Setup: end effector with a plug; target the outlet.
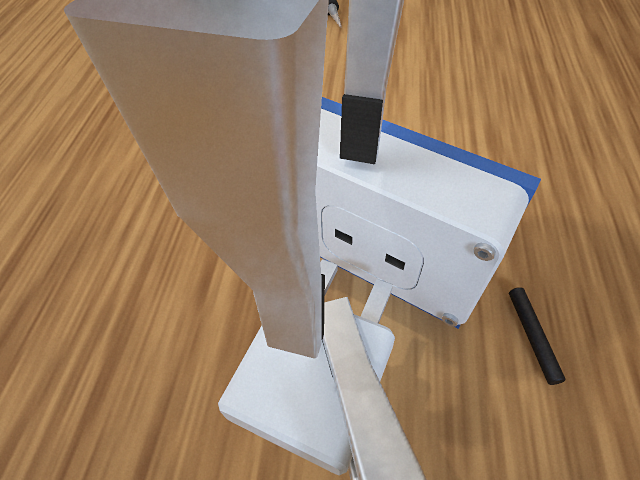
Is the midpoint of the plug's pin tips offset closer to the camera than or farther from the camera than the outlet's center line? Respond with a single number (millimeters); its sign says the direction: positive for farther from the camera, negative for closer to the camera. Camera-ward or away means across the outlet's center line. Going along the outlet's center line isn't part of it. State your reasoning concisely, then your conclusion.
Tip at [357, 273], outlet at [368, 249]
Gap along the axis ≈ 9.1 mm
Pushed straight in, it lands at [368, 256]
Its miss has a component of 5.9 px farther from the camera
Scale that way ≈ 1.32 px/mm
Offset = 5.9 / 1.32 = 4.5 mm
Answer: 4.5
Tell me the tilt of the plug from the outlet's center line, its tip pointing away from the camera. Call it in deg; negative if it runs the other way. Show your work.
If it were straight, the plug would be seen about 63° from end-on
It's seen about 61° from end-on
Its back end leans 63 - 61 = 2° closer to the camera, so its tip points farther from the camera
Answer: 2
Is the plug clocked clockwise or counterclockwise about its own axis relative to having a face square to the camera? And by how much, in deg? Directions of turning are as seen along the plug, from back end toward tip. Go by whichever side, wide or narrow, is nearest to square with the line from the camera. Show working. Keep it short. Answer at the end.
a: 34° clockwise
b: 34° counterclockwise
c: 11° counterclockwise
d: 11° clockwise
Across its tip, its midline runs from [322, 261] to [392, 286]
Square to the camera, that would run from [323, 257] to [391, 289]
So it's rolled about 11° counterclockwise
Answer: c
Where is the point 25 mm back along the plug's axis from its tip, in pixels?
[330, 330]
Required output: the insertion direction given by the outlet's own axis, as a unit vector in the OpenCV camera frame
[0.53, -0.69, 0.49]
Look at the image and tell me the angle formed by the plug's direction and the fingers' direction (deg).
39
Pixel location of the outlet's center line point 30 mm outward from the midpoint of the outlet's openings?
[327, 311]
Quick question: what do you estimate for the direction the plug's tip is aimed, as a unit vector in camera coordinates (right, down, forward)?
[0.41, -0.74, 0.53]
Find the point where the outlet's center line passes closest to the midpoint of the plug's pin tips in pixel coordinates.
[356, 266]
